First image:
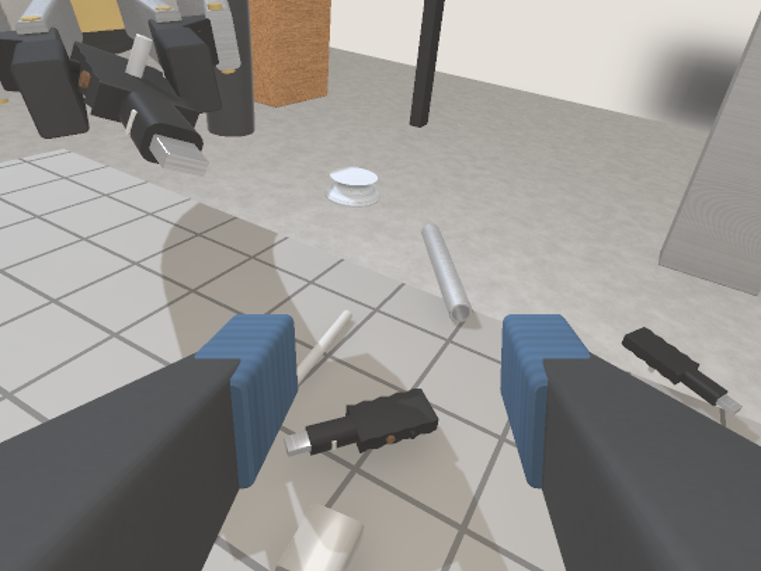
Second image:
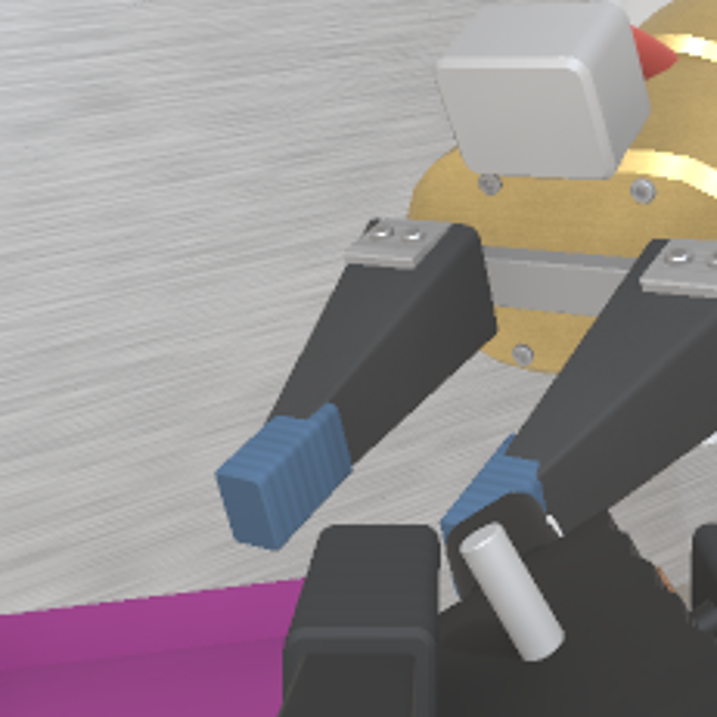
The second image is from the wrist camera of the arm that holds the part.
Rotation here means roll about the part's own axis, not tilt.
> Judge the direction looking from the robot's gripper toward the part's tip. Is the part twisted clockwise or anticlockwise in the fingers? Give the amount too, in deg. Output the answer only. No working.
30° anticlockwise
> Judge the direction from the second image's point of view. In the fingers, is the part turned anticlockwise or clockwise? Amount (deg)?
30° anticlockwise
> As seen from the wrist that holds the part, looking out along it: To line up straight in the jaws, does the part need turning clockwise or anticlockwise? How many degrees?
30° clockwise
